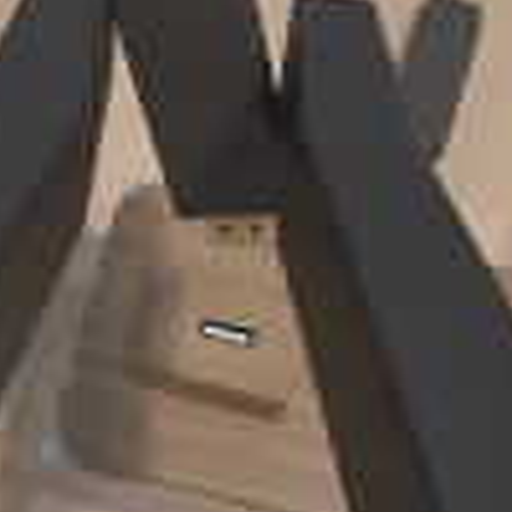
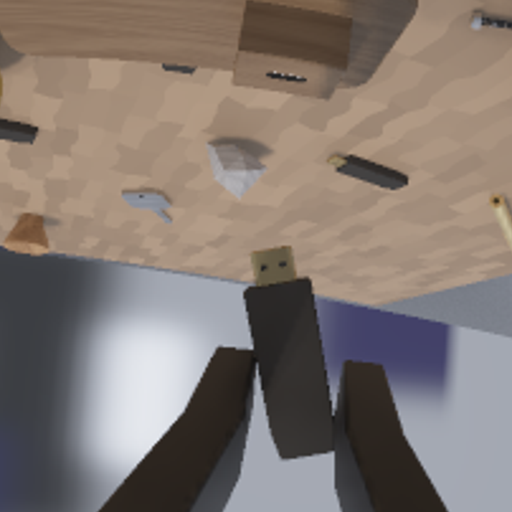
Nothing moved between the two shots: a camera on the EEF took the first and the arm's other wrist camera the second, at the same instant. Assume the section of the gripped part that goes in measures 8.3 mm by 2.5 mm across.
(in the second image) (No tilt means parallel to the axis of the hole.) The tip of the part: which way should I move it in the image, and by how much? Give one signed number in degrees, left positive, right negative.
-17°
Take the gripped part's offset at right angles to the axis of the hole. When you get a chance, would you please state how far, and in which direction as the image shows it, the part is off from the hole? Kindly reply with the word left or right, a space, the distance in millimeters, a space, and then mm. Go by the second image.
right 1 mm
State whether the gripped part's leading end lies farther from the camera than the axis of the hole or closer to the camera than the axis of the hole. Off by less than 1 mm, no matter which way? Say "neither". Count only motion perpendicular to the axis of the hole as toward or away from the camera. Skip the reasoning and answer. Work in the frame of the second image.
neither
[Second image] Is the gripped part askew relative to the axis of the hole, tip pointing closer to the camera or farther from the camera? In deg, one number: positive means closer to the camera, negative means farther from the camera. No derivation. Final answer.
+16
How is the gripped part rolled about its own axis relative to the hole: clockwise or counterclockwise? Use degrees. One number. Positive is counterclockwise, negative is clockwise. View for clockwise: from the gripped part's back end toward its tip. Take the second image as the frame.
+9
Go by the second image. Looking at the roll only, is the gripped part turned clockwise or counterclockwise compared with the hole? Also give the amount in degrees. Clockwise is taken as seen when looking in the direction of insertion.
counterclockwise, 9°
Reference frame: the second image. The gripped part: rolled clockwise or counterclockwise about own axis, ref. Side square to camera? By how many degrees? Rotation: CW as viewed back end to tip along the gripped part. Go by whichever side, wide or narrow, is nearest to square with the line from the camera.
Can't tell exactly from this view: somewhere between 6° clockwise and 22° counterclockwise. I'd look again from closer, or from another side.
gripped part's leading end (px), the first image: x=245, y=237
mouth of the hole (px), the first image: x=228, y=333
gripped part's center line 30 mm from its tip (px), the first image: x=197, y=53
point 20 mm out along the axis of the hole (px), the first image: x=240, y=288
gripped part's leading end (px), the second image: x=270, y=248
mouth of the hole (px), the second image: x=286, y=77
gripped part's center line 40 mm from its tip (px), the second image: x=304, y=437
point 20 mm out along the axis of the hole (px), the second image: x=275, y=164
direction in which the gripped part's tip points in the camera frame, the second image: [-0.17, -0.93, -0.33]
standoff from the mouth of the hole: 38 mm
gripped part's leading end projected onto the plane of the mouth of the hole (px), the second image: x=291, y=78
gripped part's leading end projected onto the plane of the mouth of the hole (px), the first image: x=221, y=331
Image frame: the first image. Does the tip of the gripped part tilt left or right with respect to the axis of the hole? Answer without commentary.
right
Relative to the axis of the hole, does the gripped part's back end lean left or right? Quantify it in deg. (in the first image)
left, 18°
